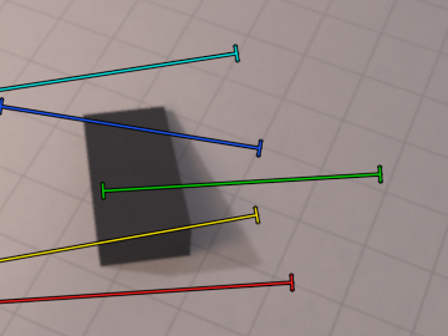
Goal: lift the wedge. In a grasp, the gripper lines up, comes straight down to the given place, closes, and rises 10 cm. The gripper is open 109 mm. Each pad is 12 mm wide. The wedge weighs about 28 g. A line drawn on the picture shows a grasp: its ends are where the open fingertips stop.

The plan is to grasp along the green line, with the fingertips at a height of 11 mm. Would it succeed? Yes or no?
No
